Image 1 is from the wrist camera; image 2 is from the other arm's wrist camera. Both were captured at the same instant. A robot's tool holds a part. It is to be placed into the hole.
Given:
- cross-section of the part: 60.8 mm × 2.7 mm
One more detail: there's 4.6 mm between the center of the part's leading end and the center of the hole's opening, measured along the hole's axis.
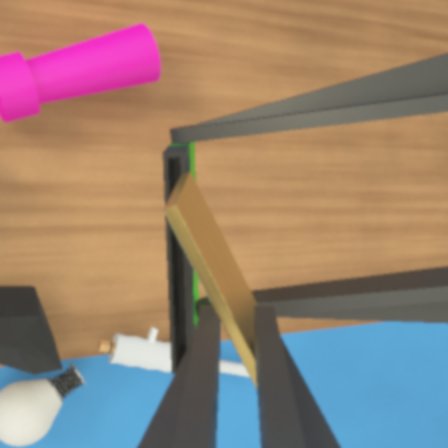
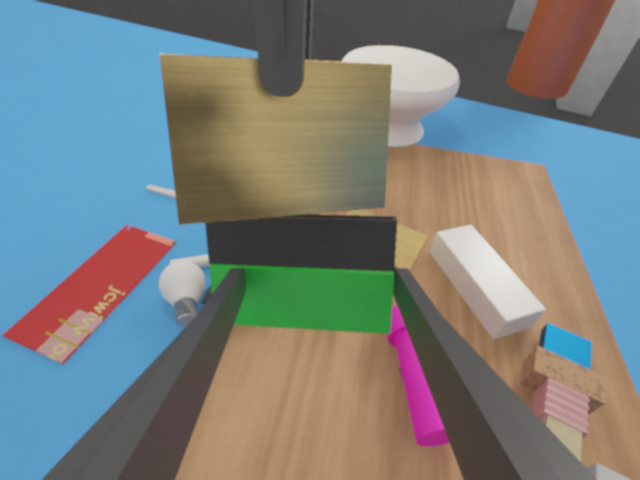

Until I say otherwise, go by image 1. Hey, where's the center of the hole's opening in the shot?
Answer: (177, 268)
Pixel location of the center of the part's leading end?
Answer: (236, 274)
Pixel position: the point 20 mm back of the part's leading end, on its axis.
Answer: (237, 301)
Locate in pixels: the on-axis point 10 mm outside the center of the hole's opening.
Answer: (174, 280)
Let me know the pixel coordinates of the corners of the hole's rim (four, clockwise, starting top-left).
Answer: (167, 157), (180, 157), (187, 369), (175, 369)
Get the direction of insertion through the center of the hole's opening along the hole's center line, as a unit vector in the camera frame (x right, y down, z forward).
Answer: [0.02, -0.25, 0.97]
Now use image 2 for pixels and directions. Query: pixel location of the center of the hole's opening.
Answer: (299, 215)
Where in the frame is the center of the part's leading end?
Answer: (289, 214)
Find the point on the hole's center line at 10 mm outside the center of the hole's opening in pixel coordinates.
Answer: (299, 186)
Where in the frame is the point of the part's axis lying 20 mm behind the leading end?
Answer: (287, 144)
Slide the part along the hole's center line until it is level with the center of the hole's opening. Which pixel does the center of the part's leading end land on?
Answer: (289, 229)
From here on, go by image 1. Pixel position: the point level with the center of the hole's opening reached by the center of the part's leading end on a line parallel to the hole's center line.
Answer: (236, 268)
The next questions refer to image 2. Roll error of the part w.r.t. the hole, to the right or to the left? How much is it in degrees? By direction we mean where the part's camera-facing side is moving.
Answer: 25° right
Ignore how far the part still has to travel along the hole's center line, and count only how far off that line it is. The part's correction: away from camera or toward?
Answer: Away from the camera.
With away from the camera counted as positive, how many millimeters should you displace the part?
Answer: 16.0 mm
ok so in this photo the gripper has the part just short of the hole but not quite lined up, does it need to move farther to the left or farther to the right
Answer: farther to the right
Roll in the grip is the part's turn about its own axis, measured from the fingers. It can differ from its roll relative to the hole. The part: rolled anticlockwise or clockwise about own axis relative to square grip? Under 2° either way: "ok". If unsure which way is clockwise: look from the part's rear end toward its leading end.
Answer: anticlockwise
